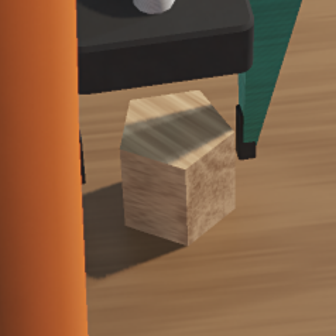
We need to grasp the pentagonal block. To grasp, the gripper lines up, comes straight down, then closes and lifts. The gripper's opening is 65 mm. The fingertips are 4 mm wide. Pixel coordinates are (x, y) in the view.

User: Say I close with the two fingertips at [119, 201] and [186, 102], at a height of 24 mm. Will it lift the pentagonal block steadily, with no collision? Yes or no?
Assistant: Yes
